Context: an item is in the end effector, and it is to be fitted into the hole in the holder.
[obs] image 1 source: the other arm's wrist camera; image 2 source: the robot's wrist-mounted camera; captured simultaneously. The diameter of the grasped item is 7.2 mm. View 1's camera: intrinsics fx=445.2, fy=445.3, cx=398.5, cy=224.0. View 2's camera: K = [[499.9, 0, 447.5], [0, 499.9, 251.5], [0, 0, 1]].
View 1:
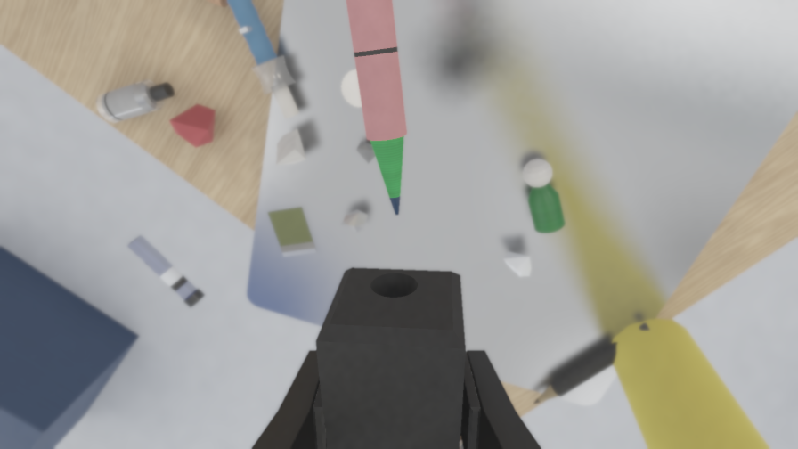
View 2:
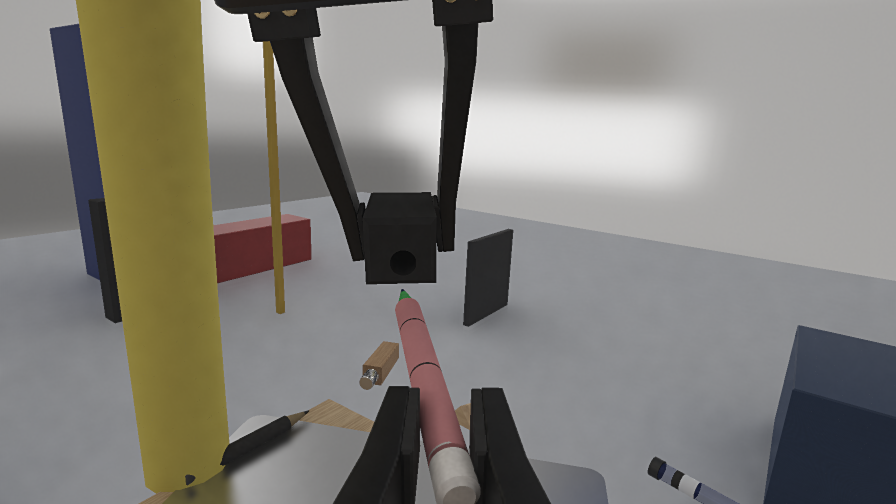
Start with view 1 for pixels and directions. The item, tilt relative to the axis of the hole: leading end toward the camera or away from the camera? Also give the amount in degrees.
toward, 1°

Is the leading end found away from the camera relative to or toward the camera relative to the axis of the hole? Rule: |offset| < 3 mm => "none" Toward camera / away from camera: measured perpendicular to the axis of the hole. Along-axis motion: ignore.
away

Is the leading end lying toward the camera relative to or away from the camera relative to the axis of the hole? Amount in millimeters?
away, 4.4 mm

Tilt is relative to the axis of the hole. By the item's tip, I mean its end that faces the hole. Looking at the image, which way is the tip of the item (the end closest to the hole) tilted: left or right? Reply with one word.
right

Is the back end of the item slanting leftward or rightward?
It slants leftward.
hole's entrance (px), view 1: (394, 284)
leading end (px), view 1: (397, 214)
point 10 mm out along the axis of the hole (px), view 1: (393, 236)
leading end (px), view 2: (402, 289)
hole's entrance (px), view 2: (403, 263)
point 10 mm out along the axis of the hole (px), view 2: (402, 273)
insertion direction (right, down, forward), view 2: [-0.08, -0.31, 0.95]
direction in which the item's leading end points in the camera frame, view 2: [-0.19, -0.30, 0.93]
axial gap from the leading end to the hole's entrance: 12.6 mm
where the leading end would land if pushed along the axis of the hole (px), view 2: (402, 275)
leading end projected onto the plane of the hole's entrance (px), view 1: (397, 273)

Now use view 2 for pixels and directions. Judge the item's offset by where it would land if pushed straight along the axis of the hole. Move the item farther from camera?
No

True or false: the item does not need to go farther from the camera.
True
